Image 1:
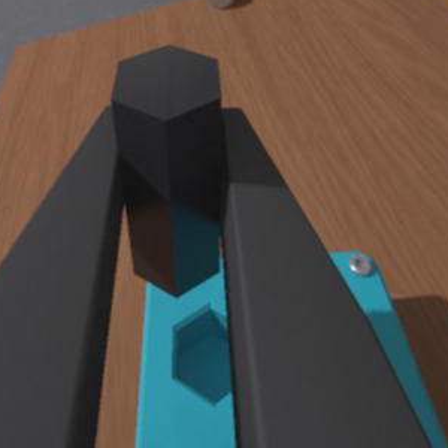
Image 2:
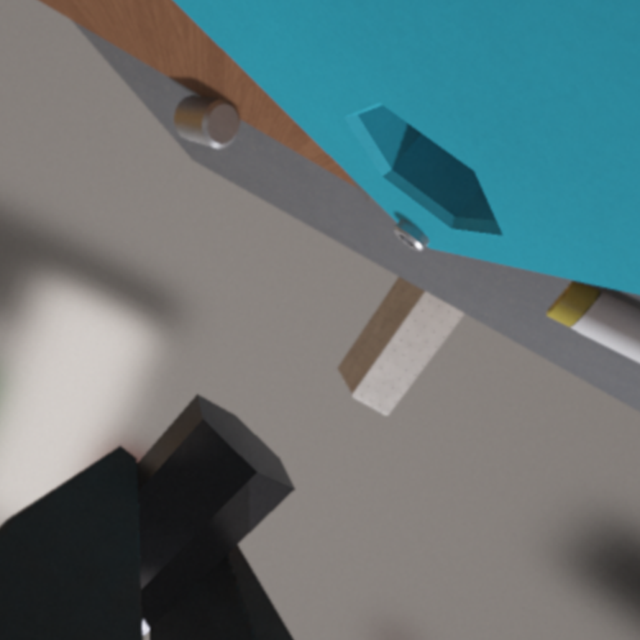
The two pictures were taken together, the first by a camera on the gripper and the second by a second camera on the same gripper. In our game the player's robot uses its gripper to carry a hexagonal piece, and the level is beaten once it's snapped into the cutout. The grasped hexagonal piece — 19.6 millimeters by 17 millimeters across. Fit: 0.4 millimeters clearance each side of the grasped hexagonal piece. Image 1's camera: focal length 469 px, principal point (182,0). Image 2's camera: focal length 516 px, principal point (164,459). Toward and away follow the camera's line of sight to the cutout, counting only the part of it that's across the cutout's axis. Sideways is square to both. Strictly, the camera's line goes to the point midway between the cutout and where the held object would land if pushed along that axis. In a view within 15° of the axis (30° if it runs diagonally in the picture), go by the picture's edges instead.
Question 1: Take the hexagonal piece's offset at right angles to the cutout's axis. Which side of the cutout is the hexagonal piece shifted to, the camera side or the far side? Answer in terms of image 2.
The far side, 2.5 mm.
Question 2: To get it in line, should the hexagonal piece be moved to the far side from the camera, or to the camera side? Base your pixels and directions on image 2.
To the camera side, 2.5 mm.
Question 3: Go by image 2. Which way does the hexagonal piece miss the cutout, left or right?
right
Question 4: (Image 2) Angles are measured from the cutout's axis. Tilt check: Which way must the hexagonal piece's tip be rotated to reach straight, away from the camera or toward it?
The tip must be rotated 2° toward the camera.
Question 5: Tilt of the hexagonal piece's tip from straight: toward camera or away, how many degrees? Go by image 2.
Away, 2°
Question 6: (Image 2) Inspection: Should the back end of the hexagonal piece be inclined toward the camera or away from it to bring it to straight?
The back end should be inclined 2° away from the camera.
